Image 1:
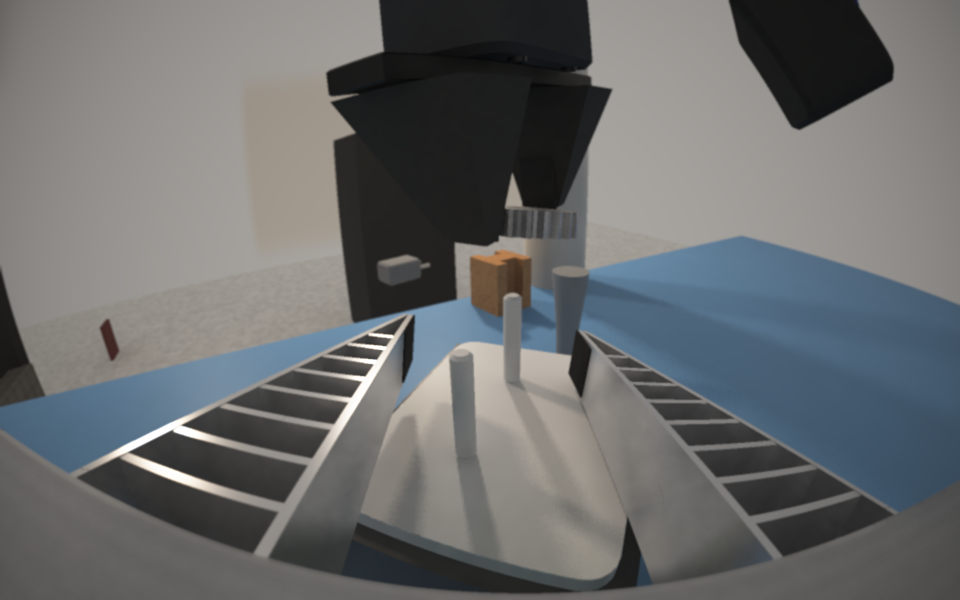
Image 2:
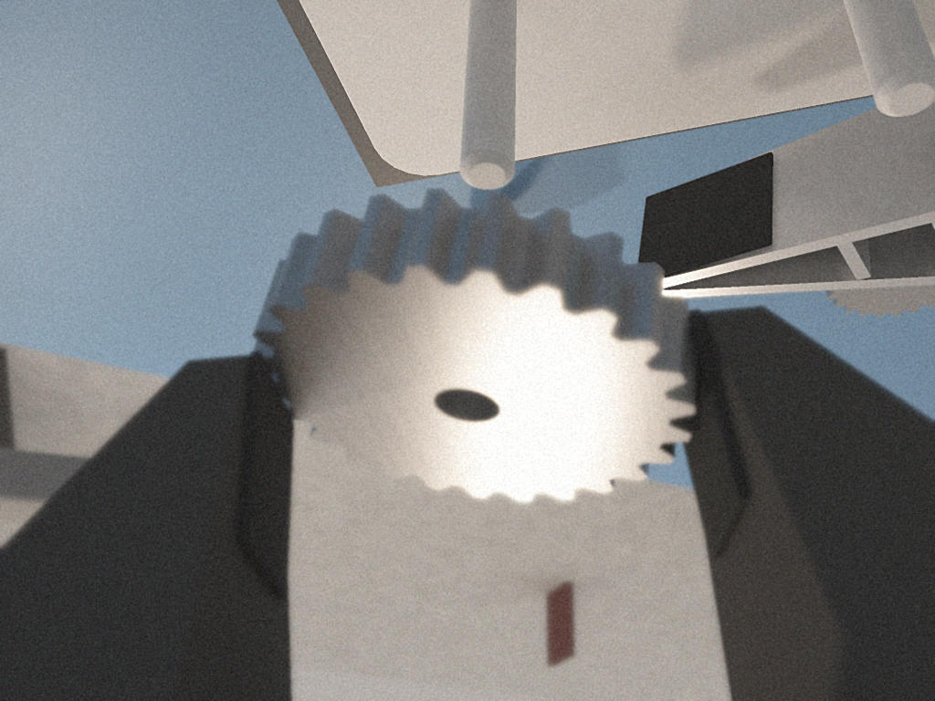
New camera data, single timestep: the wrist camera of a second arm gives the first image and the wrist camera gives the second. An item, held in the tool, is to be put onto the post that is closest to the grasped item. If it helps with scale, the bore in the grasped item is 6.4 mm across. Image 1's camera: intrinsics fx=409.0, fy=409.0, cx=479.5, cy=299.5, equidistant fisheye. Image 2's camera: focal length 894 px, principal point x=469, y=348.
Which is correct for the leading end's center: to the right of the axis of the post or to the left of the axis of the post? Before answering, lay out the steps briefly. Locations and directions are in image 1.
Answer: Leading end at x=514, y=231, post at x=512, y=295
Gap along the axis ≈ 22.0 mm
Pushed straight on, it lands at x=514, y=295
Its miss has a component of 1.8 px to the right
Scale that way ≈ 2.94 px/mm
Offset = 1.8 / 2.94 = 0.6 mm
So: Right
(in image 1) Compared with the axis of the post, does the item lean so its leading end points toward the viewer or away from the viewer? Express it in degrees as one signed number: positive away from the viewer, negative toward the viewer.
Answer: -6
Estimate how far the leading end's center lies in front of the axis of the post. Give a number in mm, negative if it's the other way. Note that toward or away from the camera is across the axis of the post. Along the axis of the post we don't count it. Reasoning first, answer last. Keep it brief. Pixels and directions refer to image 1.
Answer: Image 1: leading end at x=514, y=231, post at x=512, y=295
Image 2: leading end at x=480, y=336, post at x=487, y=176
Let g be the gap along the axis, d the offset away from image 1's camera, and s the offset to the right in image 1
s ≈ 0.6 mm
In image 1 it looks 20.5 mm out along the axis: 0.94 g + 0.34 d = 20.5
In image 2 it looks -0.1 mm across the axis (right is positive): -0.83 d - 0.55 s = -0.1
Solving: g = 21.9 mm, d = -0.3 mm
So: 0.3
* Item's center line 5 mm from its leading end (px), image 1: x=515, y=216
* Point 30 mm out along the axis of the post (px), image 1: x=512, y=206
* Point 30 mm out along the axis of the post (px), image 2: x=478, y=412
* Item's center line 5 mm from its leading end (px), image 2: x=472, y=379
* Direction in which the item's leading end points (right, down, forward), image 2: [0.16, -0.83, 0.54]
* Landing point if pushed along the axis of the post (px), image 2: x=486, y=172
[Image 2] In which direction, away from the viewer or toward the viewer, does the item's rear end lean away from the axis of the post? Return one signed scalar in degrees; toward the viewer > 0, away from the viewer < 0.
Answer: -1
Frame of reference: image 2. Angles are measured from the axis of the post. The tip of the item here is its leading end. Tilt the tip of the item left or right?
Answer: Left
